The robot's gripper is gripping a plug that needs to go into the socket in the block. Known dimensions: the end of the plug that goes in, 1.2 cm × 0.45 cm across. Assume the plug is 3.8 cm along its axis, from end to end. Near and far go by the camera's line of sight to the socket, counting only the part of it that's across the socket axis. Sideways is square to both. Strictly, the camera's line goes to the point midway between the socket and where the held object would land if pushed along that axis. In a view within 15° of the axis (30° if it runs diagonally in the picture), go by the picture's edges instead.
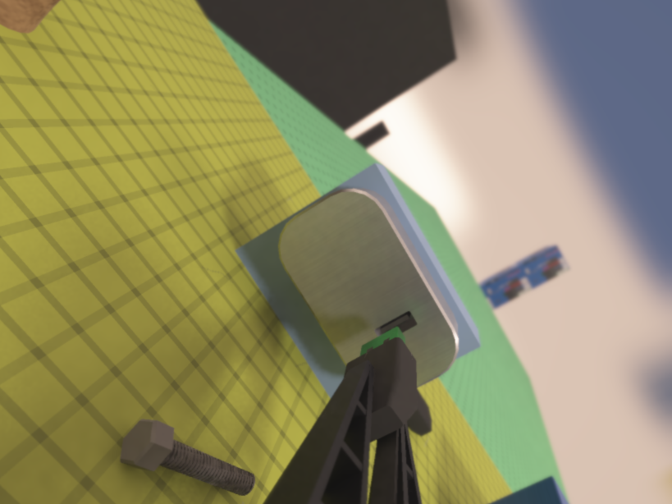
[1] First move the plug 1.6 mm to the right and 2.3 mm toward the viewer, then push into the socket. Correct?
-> No. Tilt the plug's rear end 8.1° to the left and 7.0° toward the viewer, pivoting on its leading end. Then make that move, and push it straight in.
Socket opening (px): [395, 327]
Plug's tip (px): [383, 341]
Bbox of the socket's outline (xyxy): [373, 310, 417, 343]
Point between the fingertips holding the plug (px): [377, 390]
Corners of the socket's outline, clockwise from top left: [373, 329], [409, 310], [417, 324], [382, 343]
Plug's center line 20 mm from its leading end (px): [379, 379]
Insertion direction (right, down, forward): [0.09, -0.24, 0.97]
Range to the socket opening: 14.9 cm
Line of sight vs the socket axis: 17.3°
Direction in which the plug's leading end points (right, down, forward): [0.00, -0.39, 0.92]
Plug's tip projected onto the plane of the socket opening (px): [387, 332]
